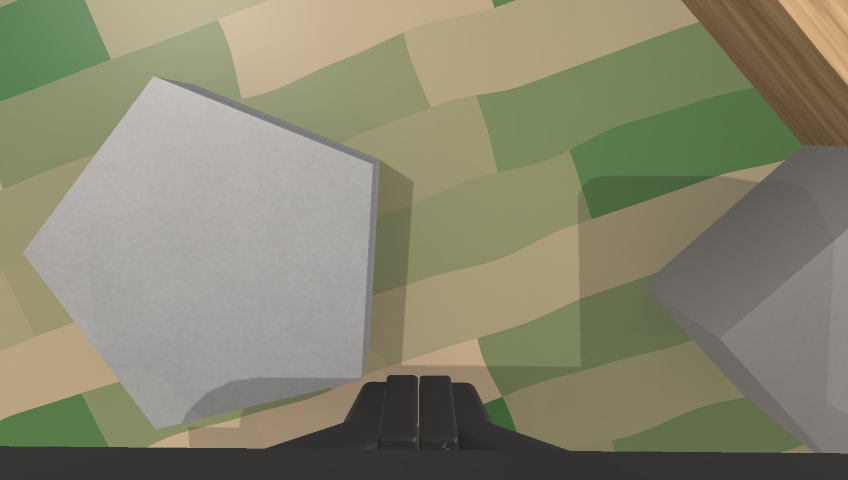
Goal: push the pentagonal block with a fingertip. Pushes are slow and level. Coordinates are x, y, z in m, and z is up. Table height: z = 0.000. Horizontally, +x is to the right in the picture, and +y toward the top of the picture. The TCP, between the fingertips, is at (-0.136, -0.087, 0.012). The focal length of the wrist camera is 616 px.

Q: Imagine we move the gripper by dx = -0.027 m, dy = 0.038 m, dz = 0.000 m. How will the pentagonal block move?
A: It slides, and turns counterclockwise by about 25° (seen from above).
